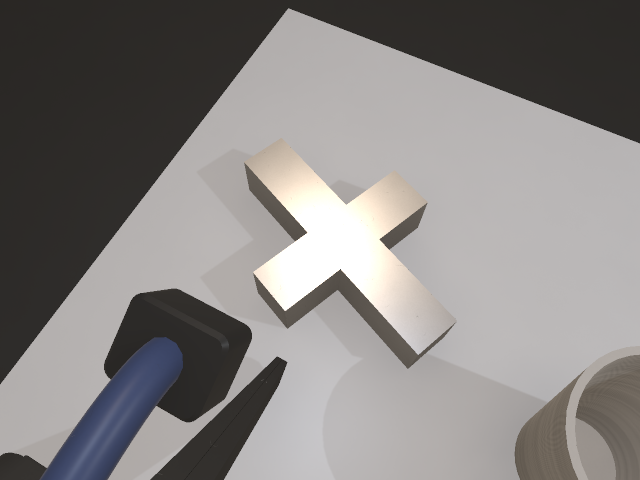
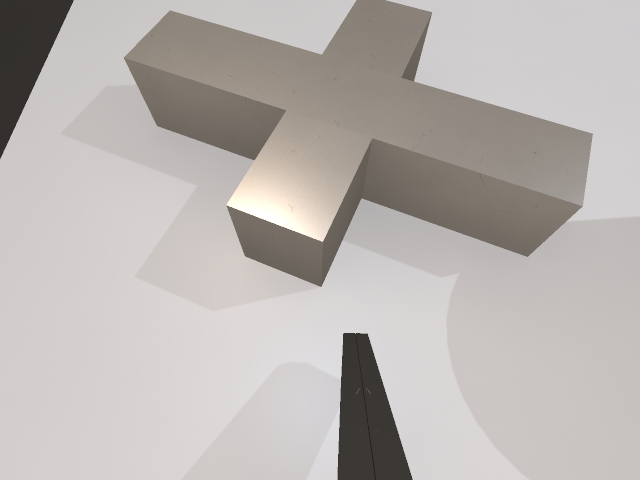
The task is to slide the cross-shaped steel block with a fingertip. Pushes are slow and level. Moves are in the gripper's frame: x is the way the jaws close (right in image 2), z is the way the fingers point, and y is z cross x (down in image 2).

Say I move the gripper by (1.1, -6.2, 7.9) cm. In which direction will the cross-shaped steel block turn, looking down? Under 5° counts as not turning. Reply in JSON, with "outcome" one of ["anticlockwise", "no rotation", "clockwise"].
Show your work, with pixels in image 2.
The push goes from (353, 354) to (374, 97).
In image 2, it goes mostly up.
The center of mass is at (342, 129). Projected to the push's height, it's at (341, 140).
The push's line passes right of the center of mass.
Pushing up, right of the center of mass, turns it counterclockwise.
Answer: {"outcome": "anticlockwise"}

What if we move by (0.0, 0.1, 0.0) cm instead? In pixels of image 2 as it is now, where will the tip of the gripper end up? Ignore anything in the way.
(353, 359)

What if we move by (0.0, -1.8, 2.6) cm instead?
(350, 256)

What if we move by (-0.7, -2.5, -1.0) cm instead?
(330, 299)
